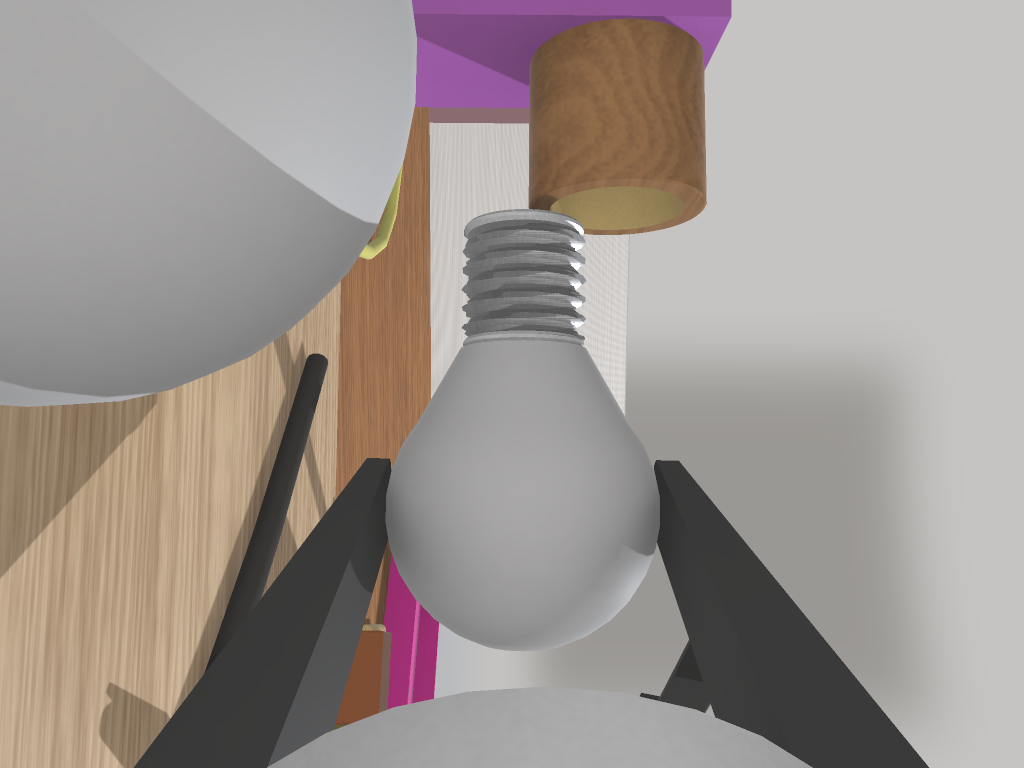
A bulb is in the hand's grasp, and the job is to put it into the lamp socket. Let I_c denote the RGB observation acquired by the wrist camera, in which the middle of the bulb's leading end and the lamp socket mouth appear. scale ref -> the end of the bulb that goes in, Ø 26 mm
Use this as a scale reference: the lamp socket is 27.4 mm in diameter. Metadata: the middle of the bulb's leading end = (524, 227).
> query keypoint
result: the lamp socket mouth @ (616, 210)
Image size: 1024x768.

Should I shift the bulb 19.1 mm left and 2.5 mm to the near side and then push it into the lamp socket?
Not yet. That move goes the wrong way. Shift the bulb 19.1 mm right and 2.5 mm to the near side. Then push it straight in.
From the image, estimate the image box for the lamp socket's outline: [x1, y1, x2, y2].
[549, 186, 684, 229]
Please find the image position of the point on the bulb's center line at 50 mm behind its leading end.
(522, 466)
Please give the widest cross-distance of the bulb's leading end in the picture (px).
112 px
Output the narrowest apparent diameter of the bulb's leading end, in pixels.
34 px
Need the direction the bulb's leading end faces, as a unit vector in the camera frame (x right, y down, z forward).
[0.01, -1.00, 0.10]
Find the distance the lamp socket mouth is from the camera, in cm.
16.3 cm
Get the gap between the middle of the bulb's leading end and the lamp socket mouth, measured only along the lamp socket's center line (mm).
2.5 mm
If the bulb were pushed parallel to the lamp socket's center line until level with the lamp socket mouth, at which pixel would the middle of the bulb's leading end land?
(524, 215)
